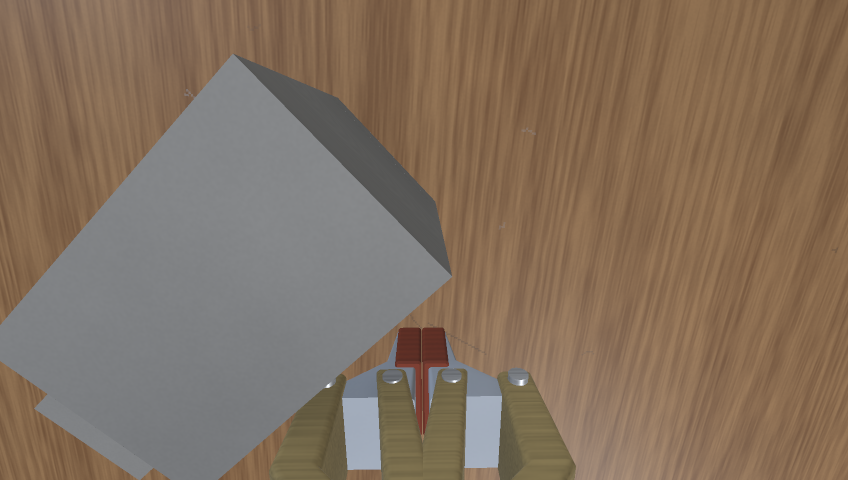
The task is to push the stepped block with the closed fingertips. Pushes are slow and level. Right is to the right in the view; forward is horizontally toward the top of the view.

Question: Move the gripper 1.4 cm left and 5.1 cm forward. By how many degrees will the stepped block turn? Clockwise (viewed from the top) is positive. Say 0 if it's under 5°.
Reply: -30

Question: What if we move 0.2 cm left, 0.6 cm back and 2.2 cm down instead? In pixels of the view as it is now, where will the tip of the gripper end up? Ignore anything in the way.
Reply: (415, 340)

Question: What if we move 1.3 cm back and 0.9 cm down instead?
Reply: (421, 381)
